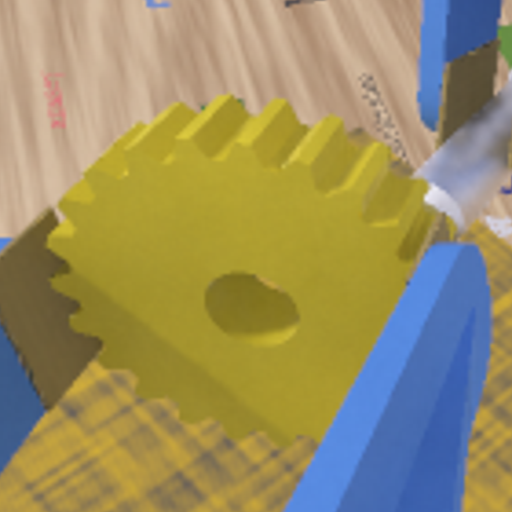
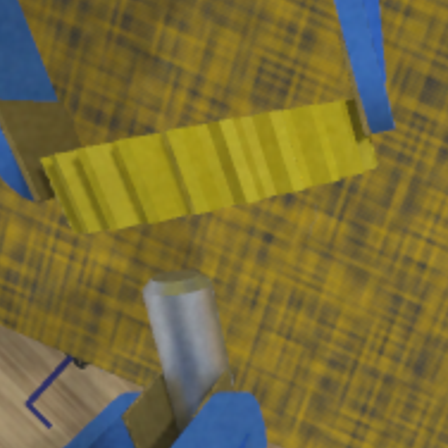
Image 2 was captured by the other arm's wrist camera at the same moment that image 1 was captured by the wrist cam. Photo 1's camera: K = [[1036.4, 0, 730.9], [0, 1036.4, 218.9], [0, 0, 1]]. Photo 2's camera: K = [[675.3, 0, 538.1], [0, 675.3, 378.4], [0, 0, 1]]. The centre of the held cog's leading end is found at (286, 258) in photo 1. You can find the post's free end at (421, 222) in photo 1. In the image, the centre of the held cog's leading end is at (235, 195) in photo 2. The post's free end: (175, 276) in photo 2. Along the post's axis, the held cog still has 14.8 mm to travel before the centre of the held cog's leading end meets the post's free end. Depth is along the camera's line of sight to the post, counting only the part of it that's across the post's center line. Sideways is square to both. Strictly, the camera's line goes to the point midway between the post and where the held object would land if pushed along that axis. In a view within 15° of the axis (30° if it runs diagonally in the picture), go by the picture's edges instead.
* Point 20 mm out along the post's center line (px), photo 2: (149, 167)
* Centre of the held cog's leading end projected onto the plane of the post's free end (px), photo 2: (249, 273)
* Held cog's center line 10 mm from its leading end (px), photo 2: (215, 138)
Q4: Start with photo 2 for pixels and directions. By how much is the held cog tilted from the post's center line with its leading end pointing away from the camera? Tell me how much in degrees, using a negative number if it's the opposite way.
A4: -6
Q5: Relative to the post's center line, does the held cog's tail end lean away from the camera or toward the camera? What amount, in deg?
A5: 6° away
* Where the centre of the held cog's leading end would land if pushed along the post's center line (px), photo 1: (339, 209)
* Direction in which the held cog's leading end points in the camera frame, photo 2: [0.18, 0.90, 0.39]
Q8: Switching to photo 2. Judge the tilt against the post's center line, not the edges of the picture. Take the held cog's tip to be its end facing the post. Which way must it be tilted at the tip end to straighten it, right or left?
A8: left
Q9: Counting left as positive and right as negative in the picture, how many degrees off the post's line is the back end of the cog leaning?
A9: 8°
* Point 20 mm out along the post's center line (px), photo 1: (355, 293)
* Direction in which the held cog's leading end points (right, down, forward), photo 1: [0.03, -0.56, 0.83]
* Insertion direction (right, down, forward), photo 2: [0.00, 0.90, 0.43]
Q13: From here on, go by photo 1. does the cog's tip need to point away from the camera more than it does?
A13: no
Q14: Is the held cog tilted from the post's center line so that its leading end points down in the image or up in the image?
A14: Up
